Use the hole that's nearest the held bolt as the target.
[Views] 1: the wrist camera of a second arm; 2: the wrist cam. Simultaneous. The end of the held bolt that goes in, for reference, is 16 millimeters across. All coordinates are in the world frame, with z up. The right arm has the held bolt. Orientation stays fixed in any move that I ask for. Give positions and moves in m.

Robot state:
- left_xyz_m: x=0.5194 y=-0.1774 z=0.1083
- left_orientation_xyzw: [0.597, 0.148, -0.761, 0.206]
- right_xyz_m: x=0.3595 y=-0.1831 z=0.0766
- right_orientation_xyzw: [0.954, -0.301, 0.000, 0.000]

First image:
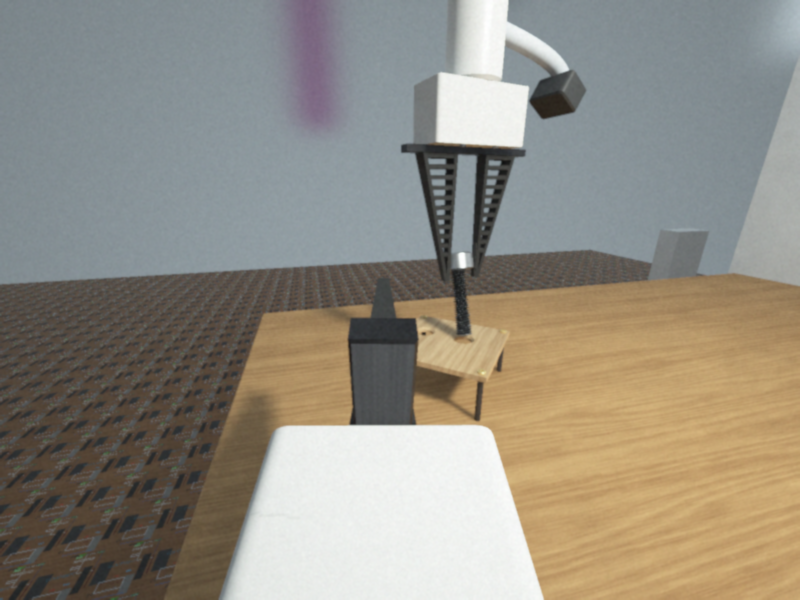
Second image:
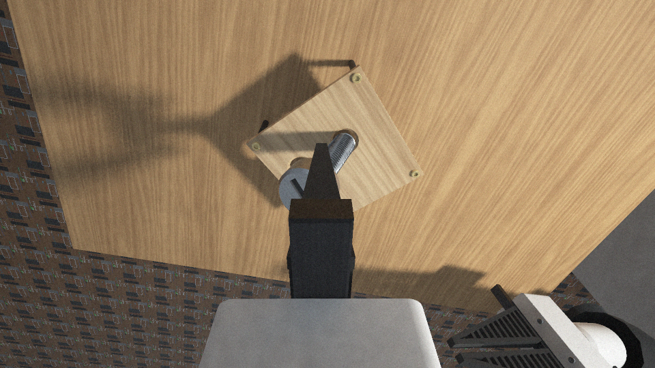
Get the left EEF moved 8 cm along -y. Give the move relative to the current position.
x=0.0000 y=-0.0800 z=0.0000
